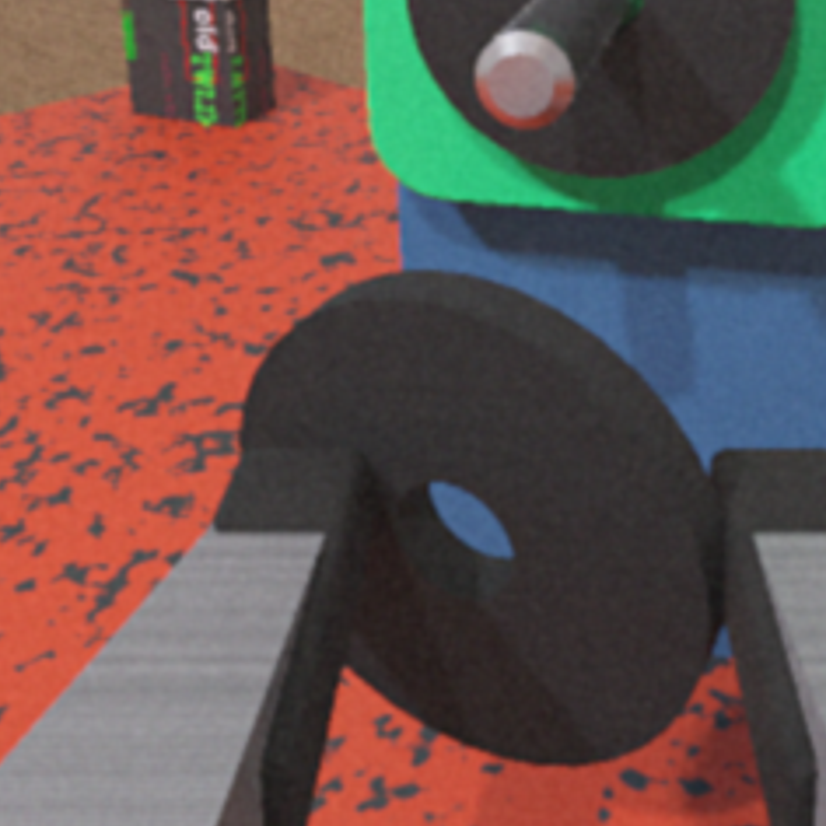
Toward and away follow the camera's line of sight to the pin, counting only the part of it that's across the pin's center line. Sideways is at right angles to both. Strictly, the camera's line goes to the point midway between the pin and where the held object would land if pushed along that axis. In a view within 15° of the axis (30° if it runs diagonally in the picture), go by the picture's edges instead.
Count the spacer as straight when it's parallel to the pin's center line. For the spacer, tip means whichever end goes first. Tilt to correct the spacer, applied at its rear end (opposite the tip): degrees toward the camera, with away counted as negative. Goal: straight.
9.6°
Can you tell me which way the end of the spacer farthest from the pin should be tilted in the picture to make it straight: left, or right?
Right
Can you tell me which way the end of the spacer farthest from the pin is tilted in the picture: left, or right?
Left
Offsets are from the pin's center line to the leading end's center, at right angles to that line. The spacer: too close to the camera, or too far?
Too far
